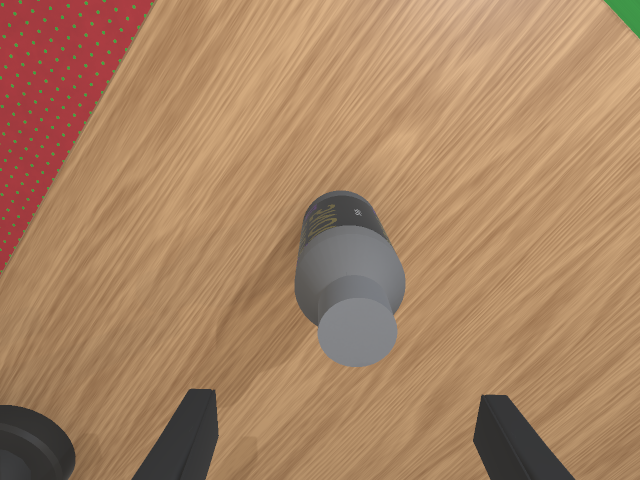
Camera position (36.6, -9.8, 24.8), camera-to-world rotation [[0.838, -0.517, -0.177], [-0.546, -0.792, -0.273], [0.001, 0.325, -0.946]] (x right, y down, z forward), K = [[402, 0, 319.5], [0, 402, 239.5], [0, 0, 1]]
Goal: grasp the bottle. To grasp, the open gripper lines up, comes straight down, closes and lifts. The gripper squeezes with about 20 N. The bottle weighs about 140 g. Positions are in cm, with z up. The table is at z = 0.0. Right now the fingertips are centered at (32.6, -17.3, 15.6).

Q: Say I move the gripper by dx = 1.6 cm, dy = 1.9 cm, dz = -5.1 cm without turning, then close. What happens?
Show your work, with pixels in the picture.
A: Open fingertips: (251, 264) and (444, 268)
Their height above the table: 10.5 cm
Way in: clear.
The fingers overlap it by 2.0 cm from their tips.
They meet a corner or a slope.
That's too steep for friction to hold.
Answer: It slips out as the fingers close.
